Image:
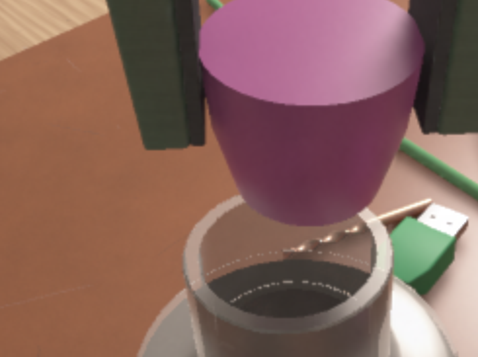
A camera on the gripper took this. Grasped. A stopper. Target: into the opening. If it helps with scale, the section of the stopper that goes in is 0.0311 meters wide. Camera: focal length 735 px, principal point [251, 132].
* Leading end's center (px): [307, 173]
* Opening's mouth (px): [286, 249]
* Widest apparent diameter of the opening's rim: 178 px
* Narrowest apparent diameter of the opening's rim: 125 px
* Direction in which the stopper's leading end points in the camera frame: [0.03, 0.78, 0.63]
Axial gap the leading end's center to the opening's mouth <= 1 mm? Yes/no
No
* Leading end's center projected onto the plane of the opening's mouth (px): [310, 241]
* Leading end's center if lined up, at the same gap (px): [282, 181]
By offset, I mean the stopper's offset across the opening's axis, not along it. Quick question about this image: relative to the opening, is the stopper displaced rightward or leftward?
It's displaced rightward.
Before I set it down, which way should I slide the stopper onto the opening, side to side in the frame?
Left
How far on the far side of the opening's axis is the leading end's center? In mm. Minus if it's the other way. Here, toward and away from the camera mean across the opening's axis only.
1.7
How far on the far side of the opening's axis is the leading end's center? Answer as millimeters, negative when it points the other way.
1.7
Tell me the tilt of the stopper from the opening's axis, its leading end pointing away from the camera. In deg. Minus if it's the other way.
5
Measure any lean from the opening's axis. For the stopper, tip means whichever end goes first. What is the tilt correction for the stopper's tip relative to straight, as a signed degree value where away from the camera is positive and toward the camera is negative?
-5°
